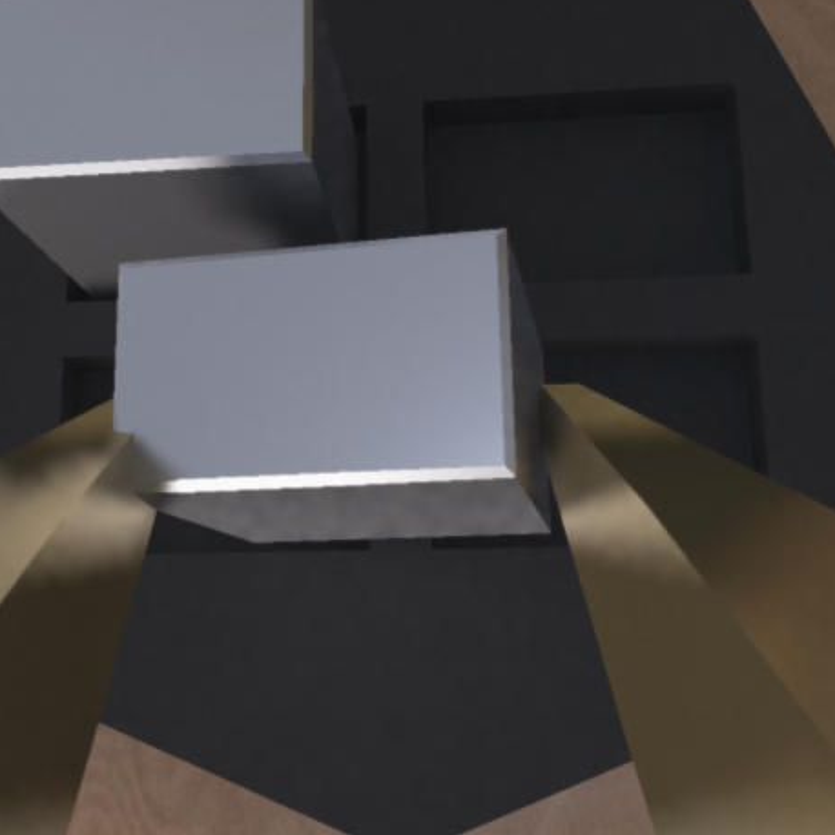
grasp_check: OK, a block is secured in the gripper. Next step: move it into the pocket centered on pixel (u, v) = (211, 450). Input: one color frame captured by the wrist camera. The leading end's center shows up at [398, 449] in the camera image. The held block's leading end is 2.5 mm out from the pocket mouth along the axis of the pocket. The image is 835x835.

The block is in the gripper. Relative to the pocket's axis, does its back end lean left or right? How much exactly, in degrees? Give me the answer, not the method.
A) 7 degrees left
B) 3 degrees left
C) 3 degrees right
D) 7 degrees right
A
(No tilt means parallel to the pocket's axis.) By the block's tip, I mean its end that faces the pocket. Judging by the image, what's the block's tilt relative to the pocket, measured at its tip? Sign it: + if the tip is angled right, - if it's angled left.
7°
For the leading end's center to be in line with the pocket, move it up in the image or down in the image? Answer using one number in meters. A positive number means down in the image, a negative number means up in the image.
-0.0009
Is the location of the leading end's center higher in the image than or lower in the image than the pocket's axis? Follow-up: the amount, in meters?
0.0009 m lower
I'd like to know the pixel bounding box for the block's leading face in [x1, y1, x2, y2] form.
[262, 360, 544, 536]
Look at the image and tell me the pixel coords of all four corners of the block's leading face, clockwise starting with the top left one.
[264, 378], [536, 360], [544, 526], [262, 536]
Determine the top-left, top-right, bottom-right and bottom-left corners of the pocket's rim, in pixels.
[63, 357], [368, 346], [370, 550], [53, 555]
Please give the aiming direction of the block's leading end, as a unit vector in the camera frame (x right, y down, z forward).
[0.23, 0.22, 0.95]
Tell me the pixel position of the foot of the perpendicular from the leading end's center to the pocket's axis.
[207, 447]
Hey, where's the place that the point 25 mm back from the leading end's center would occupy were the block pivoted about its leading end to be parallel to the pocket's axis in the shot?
[382, 412]
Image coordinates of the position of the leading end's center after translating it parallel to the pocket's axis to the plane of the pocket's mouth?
[399, 452]
